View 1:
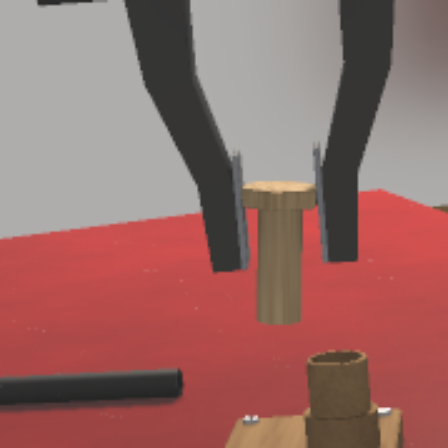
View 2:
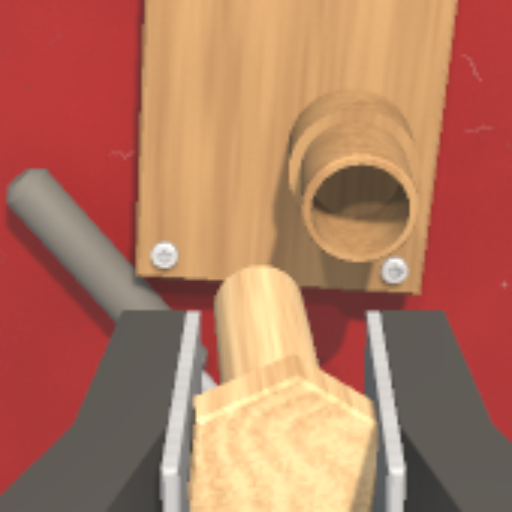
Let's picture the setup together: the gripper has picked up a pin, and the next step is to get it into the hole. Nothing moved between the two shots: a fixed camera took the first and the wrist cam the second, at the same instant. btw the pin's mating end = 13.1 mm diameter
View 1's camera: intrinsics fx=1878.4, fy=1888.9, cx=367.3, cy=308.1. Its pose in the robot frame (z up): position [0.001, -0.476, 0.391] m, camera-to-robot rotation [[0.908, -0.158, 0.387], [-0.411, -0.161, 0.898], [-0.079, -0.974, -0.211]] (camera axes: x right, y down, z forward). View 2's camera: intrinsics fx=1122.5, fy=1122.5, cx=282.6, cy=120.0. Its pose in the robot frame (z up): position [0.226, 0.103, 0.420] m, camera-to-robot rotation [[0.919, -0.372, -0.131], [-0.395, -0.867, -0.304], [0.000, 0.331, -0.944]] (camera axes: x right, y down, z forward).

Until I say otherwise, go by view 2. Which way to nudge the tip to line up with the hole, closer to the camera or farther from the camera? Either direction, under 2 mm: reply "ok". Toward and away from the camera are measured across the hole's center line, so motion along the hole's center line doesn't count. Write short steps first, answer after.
View 2: tip at (258, 306), hole at (360, 210)
View 1: tip at (279, 320), hole at (336, 357)
Let g be the gap along the axis, d the offset away from view 2's camera, and s the offset to the right in view 2
s ≈ -16.2 mm
In view 2 it looks 11.5 mm out along the axis: 0.41 g + 0.91 d + 0.1 s = 11.5
In view 1 it looks 12.4 mm out along the axis: 0.97 g - 0.23 d + 0.01 s = 12.4
Solving: g = 14.8 mm, d = 7.8 mm
=> Closer

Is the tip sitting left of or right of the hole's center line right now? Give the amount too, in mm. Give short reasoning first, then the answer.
Tip at (258, 306), hole at (360, 210)
Gap along the axis ≈ 14.8 mm
Pushed straight in, it lands at (260, 260)
Its miss has a component of 102.5 px left
Scale that way ≈ 6.32 px/mm
Offset = 102.5 / 6.32 = 16.2 mm
=> Left, 16.2 mm

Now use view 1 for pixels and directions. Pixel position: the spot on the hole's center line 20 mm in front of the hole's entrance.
(330, 292)

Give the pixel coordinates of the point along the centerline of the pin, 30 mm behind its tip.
(280, 218)

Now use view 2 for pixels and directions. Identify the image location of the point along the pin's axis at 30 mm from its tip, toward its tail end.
(277, 424)

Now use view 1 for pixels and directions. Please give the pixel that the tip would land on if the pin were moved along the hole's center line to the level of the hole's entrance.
(283, 368)

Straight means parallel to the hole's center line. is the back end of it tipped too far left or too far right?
right

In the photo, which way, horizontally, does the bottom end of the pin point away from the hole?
Left

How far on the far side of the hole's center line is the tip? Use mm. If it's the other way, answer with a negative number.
-8.2

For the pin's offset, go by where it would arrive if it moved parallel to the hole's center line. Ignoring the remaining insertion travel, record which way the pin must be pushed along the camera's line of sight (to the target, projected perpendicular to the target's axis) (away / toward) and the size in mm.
Away, 8.2 mm
